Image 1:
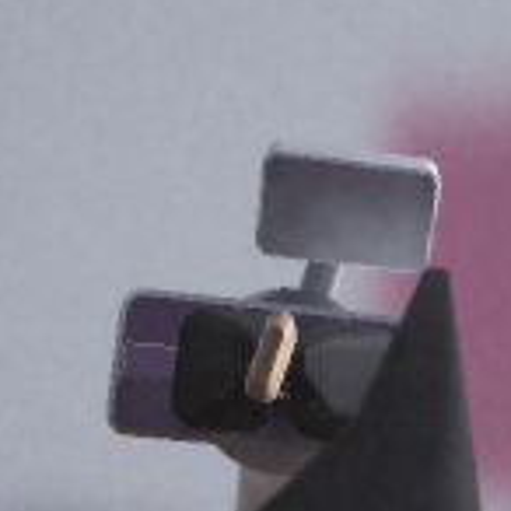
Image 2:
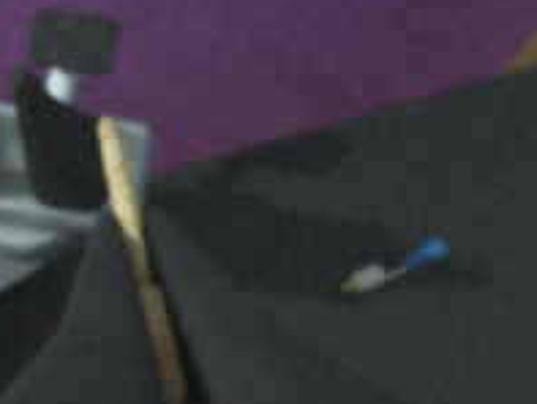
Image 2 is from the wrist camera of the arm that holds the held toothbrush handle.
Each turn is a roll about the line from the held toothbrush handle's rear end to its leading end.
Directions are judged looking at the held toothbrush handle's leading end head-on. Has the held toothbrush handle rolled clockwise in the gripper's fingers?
yes
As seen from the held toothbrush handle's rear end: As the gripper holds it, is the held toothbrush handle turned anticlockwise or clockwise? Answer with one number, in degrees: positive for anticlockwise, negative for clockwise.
13
